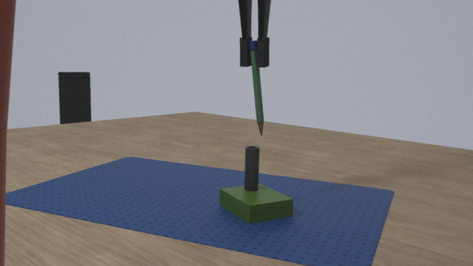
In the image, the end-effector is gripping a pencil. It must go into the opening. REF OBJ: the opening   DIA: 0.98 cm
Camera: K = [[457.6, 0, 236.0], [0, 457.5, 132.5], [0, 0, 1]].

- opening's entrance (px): [252, 147]
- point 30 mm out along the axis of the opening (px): [253, 120]
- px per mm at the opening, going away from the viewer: 0.2
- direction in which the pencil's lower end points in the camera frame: [0.10, 0.98, 0.19]
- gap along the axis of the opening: 11.1 mm
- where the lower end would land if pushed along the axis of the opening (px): [261, 145]
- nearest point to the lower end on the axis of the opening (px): [252, 137]

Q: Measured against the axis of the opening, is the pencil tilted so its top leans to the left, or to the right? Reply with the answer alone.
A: left

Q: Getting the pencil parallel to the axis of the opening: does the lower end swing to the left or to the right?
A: left

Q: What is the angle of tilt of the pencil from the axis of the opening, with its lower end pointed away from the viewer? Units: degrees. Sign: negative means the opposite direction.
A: +2

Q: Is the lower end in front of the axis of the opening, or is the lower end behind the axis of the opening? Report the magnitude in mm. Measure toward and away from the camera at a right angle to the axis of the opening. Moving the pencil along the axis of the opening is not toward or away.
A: Hard to tell from this view: somewhere between 5.0 mm behind and 29.0 mm behind. I'd look again from closer, or from another side.
